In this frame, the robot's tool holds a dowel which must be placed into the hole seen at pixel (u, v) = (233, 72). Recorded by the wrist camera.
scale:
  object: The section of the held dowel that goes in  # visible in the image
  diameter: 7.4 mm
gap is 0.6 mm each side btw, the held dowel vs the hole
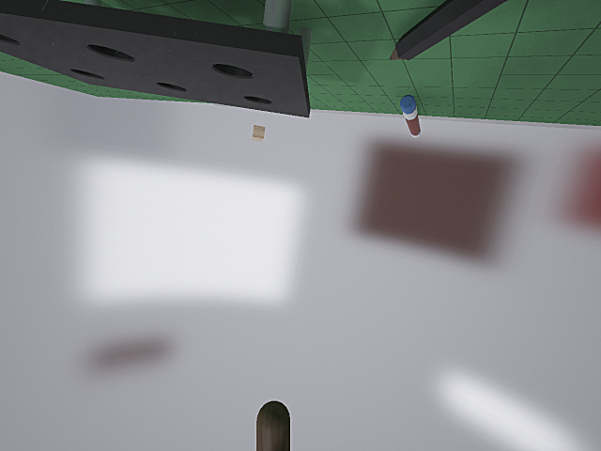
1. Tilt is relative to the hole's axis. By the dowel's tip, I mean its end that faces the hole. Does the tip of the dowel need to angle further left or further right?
Further right
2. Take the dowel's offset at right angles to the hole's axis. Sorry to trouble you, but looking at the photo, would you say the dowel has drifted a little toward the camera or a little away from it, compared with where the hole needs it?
toward
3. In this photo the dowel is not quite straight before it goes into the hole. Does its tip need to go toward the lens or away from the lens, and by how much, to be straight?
Toward the lens, 12°
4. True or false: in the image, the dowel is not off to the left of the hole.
True
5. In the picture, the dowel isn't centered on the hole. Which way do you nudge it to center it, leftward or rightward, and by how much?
Leftward, 18 mm
